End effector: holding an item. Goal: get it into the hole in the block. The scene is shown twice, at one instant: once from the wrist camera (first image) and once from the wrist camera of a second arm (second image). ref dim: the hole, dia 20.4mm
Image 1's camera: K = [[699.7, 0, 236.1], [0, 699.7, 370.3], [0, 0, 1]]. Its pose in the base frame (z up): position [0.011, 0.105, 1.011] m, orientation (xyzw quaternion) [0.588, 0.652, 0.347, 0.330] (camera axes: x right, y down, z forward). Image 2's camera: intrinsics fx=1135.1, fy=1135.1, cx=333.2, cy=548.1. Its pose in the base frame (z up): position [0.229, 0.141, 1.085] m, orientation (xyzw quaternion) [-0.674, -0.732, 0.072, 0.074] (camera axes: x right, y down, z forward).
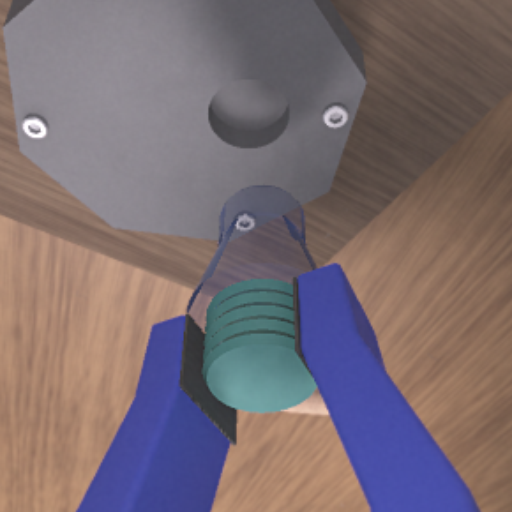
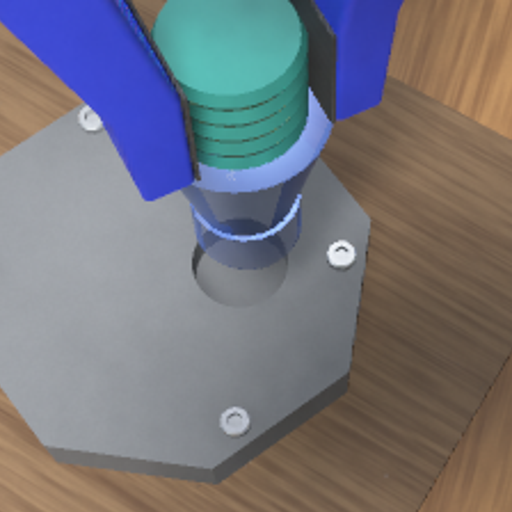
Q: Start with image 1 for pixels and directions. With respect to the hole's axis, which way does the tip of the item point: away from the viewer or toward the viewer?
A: Away

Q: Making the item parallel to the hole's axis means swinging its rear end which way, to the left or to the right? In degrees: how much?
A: 0°

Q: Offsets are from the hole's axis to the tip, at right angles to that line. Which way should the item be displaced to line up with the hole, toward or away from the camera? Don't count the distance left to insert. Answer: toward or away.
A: toward

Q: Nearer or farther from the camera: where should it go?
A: nearer

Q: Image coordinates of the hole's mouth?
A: (248, 115)

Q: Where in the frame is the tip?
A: (262, 218)

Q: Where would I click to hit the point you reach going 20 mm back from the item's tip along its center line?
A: (262, 277)

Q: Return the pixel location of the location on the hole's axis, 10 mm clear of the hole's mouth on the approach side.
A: (248, 142)

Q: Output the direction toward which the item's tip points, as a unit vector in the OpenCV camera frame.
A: [0.02, -0.78, 0.63]

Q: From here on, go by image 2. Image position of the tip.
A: (248, 225)

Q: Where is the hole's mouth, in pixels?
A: (240, 262)

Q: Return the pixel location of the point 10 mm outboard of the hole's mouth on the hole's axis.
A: (236, 240)

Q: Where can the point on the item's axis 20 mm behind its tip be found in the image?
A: (240, 157)

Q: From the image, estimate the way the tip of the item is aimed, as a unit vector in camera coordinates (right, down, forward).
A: [-0.01, 0.30, 0.95]

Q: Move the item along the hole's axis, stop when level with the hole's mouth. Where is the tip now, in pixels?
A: (256, 291)

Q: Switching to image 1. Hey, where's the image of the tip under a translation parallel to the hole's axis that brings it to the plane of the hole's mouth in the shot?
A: (262, 137)

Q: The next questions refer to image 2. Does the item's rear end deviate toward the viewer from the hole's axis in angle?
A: No

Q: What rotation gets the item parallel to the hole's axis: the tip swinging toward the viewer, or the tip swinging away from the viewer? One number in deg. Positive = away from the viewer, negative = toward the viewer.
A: 6

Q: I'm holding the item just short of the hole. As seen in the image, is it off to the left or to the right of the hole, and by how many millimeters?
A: To the right, 2.6 mm
